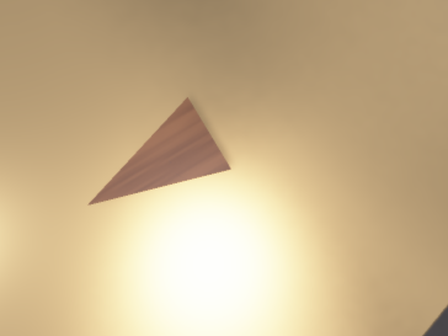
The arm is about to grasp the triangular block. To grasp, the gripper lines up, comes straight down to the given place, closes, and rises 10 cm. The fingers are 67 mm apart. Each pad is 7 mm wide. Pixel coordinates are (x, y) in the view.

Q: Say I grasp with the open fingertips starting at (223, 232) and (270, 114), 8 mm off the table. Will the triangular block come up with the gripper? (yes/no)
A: no
